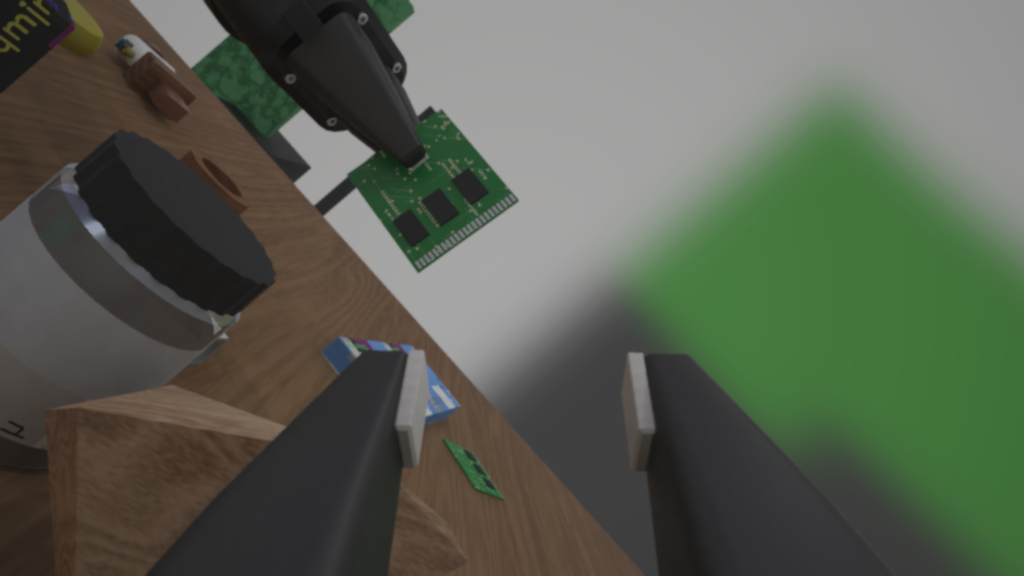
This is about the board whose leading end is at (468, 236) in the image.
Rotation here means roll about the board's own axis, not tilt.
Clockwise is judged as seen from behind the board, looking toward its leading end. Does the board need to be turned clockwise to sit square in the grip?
Yes
